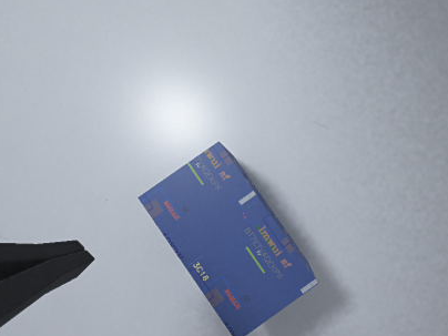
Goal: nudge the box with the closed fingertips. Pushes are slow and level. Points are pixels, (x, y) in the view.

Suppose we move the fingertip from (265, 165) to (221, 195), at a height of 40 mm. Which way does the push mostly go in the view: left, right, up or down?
left

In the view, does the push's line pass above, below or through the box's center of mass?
Above it

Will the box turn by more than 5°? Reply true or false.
true
